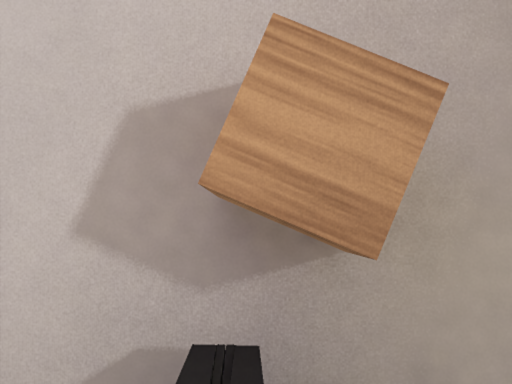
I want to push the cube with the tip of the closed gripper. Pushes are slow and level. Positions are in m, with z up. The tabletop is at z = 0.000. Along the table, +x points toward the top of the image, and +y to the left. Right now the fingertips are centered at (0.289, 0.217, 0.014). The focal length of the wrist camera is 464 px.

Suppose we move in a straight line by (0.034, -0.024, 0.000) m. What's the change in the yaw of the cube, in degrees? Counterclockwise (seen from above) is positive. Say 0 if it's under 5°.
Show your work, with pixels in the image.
The push goes from (226, 355) to (323, 216).
In the image, it goes mostly up.
The center of mass is at (314, 150).
The push's line passes right of the center of mass.
Pushing up, right of the center of mass, turns it counterclockwise.
Answer: 18

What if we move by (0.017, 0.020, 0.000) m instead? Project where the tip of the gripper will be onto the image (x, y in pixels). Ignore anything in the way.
(147, 285)
